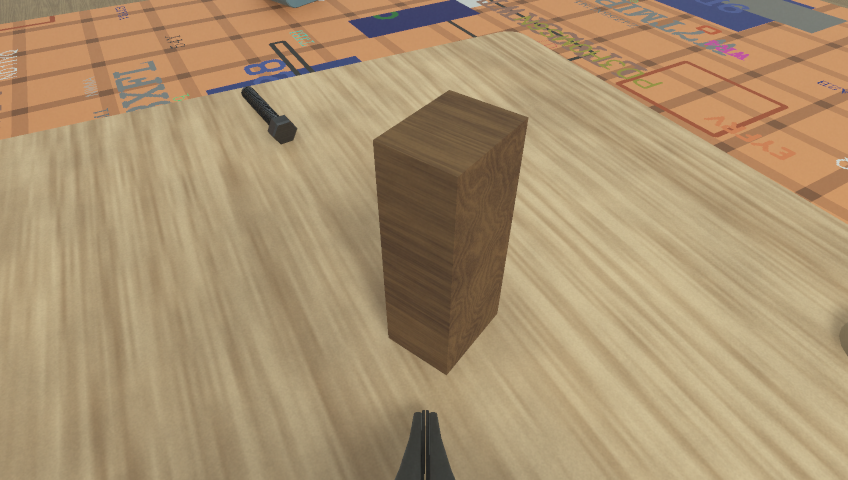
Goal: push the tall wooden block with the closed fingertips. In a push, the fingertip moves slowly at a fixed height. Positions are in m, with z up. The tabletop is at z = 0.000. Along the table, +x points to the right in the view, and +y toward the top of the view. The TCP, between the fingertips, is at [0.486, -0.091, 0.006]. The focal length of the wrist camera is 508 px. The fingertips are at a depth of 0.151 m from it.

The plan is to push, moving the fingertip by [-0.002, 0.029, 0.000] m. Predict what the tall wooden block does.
It slides, and turns clockwise by about 10° (seen from above).

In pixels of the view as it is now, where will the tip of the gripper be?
[418, 339]

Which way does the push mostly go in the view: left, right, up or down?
up

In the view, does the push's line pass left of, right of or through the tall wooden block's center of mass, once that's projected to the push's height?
Left of it

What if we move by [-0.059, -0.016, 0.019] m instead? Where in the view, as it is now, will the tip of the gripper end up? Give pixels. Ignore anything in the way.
[189, 442]

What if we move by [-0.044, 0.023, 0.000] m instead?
[291, 354]

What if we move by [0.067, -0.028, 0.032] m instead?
[740, 472]
